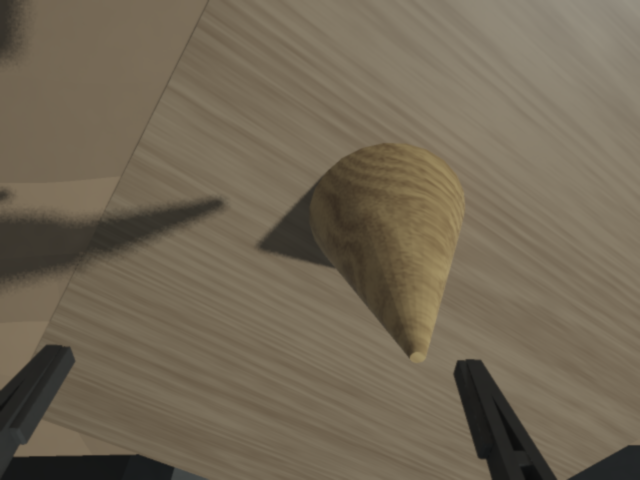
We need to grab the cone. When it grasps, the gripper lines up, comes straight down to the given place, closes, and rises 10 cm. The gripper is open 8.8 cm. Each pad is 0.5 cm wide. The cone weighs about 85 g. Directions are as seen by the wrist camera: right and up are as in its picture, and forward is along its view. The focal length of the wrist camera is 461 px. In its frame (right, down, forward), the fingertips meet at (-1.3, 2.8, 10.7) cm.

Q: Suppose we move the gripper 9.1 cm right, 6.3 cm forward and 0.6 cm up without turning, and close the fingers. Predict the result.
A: A finger hits the cone on the way in.
